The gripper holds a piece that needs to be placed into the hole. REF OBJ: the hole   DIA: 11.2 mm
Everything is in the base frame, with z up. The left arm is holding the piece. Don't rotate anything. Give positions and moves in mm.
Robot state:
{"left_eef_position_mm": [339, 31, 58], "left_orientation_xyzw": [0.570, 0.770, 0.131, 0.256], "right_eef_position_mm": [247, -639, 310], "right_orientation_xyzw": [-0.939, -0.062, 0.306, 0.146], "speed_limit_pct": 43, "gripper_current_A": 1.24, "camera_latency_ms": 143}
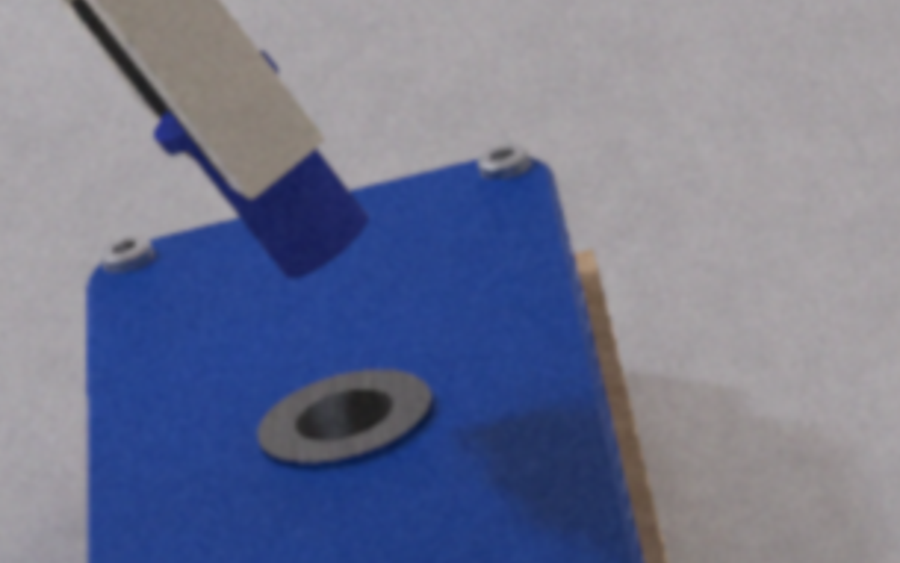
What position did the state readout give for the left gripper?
[339, 31, 58]
